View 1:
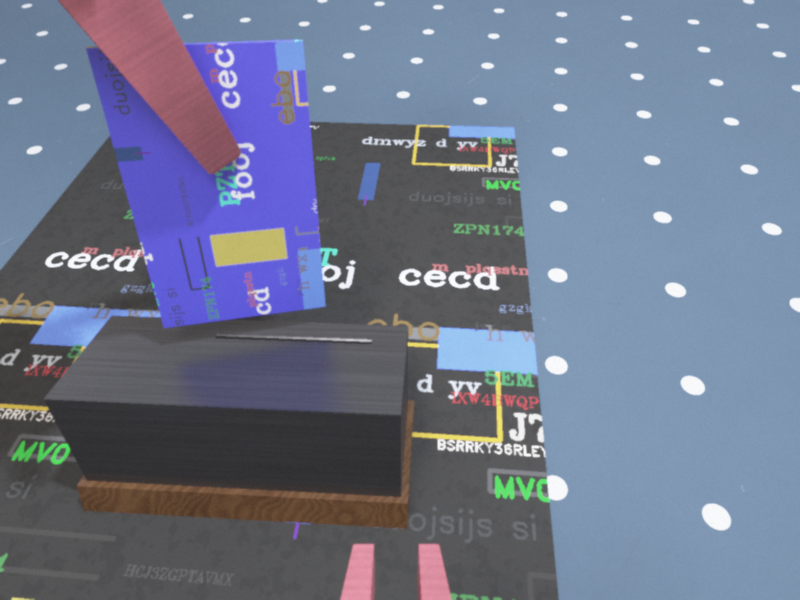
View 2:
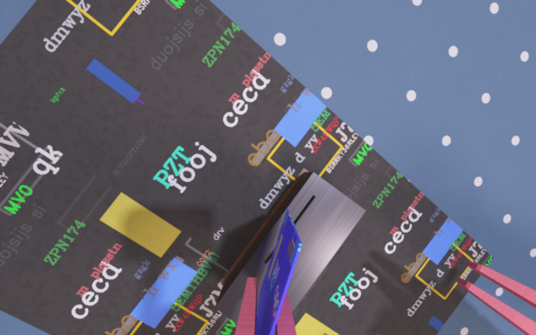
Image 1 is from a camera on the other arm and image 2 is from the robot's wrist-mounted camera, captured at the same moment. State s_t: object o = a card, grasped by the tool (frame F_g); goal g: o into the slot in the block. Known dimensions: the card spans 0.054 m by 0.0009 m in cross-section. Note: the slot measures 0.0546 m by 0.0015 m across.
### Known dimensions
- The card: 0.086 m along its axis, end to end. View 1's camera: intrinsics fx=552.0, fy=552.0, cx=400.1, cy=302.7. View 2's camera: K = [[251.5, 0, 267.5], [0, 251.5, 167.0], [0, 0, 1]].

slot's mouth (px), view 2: [289, 229]
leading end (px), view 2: [274, 250]
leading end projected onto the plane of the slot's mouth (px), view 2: [273, 247]
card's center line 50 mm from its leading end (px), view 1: [222, 176]
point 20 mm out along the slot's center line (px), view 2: [293, 237]
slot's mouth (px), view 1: [292, 339]
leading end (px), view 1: [247, 316]
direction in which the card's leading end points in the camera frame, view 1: [0.00, 0.84, 0.54]
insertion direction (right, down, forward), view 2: [-0.01, 0.02, 1.00]

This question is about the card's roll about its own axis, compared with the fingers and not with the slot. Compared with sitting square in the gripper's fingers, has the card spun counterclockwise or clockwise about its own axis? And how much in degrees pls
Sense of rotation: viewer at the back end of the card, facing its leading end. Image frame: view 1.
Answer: clockwise, 18 deg
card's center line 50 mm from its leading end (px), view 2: [272, 283]

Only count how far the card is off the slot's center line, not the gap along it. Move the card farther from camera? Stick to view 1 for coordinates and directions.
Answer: No

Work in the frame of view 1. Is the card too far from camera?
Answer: Yes
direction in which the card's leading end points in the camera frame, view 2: [0.03, 0.05, 1.00]

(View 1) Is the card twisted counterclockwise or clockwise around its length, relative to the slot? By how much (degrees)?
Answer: counterclockwise, 18 deg

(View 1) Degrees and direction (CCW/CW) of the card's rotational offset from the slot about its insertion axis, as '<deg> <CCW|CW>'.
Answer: 18 CCW

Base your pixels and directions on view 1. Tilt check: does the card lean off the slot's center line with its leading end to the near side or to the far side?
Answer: near side

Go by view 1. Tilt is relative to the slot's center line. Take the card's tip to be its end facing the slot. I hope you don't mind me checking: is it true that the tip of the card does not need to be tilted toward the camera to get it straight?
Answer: Yes
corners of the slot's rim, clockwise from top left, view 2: [312, 196], [314, 197], [266, 262], [265, 261]
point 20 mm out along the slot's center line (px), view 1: [285, 291]
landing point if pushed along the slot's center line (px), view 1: [250, 334]

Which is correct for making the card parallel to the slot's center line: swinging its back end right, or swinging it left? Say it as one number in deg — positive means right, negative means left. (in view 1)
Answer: -1
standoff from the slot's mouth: 7.8 mm

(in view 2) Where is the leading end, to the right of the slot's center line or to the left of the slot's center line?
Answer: left

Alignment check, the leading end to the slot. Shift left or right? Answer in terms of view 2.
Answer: right
